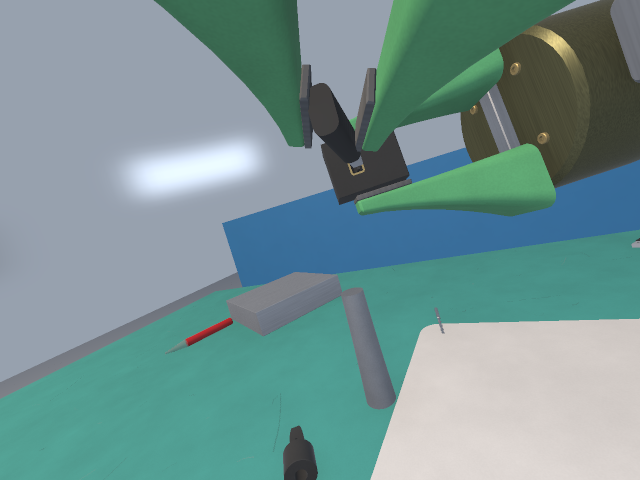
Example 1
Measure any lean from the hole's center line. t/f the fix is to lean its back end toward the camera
false

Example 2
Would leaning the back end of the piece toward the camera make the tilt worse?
Yes

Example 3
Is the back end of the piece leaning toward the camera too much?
Yes

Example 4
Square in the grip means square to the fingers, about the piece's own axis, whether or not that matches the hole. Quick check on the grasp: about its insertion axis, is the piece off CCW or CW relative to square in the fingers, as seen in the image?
CCW

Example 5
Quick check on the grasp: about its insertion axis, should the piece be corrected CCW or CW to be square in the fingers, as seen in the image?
CW

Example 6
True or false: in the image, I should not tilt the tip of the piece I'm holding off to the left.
False

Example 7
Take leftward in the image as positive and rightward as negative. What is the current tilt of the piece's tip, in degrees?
-14°

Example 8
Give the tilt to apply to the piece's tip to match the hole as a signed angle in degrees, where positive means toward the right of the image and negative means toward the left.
-14°
